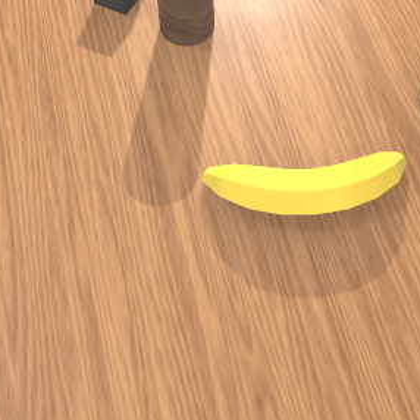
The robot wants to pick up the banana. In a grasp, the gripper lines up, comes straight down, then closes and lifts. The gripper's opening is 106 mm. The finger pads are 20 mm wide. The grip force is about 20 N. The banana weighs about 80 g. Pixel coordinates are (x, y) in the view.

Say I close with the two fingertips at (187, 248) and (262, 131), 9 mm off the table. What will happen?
It's held firmly, and lifts cleanly.
